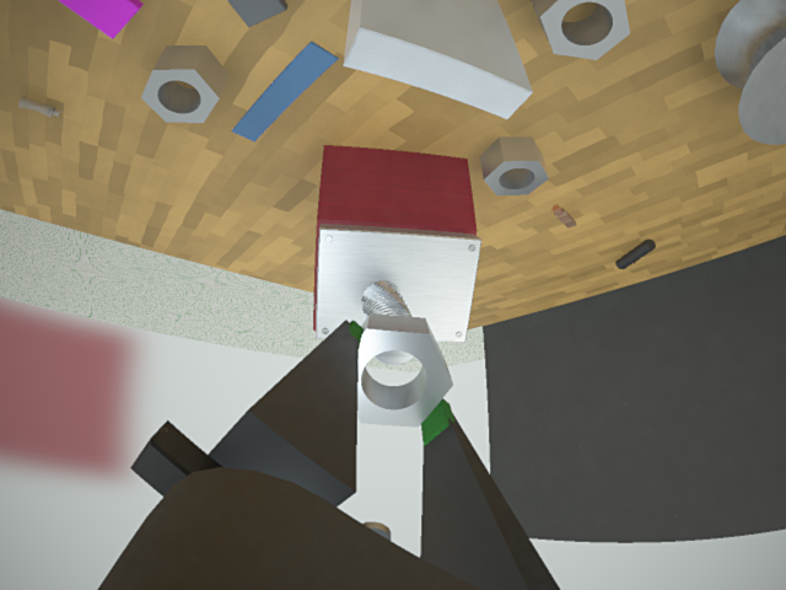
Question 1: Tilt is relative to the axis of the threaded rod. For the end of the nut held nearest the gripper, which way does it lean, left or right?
left
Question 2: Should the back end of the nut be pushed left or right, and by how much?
Right, 6°
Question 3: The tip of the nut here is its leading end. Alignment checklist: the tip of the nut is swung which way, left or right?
right
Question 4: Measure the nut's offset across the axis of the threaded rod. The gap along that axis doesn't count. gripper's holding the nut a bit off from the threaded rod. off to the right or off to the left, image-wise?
to the left
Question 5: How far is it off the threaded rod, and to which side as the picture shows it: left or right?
3 mm to the left
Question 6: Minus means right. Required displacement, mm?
-3 mm
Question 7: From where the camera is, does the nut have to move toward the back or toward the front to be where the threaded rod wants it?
front
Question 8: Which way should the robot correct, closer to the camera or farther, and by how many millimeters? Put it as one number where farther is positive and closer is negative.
-1 mm
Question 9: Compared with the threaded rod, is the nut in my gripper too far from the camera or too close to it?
It's too far from the camera.
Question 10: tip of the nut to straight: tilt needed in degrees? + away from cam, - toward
-8°
